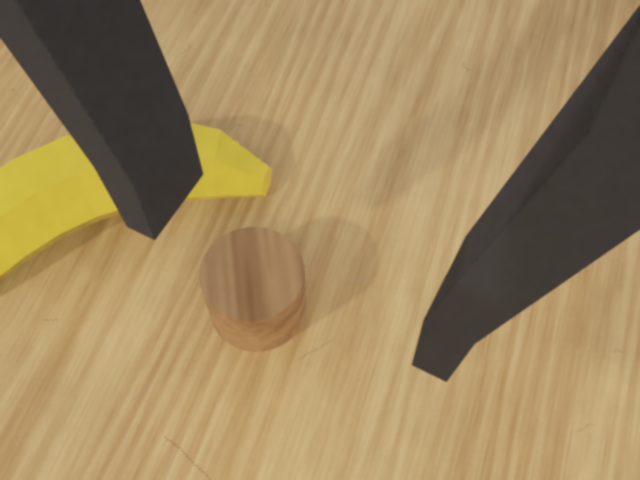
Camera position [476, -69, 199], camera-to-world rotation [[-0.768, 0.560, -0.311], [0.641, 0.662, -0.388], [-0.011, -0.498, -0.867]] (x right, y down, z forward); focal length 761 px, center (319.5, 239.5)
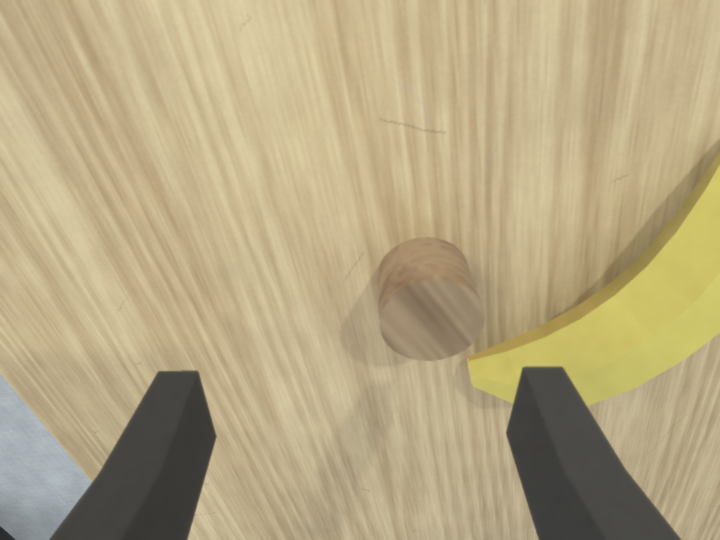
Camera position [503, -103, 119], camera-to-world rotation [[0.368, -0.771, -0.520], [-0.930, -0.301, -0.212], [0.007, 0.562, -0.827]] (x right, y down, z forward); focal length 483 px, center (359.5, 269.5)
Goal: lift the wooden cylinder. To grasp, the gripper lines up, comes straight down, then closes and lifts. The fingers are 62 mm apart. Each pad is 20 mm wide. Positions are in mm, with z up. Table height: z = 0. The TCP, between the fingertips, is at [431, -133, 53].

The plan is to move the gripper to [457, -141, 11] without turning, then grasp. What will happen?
The fingers miss it, and close on air.

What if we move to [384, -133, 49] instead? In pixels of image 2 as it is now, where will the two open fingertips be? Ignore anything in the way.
[176, 502] and [413, 499]

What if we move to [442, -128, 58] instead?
[187, 381] and [528, 377]

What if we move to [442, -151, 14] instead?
[322, 280] and [555, 277]

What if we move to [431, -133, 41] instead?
[221, 362] and [497, 359]

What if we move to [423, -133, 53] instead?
[200, 429] and [493, 426]
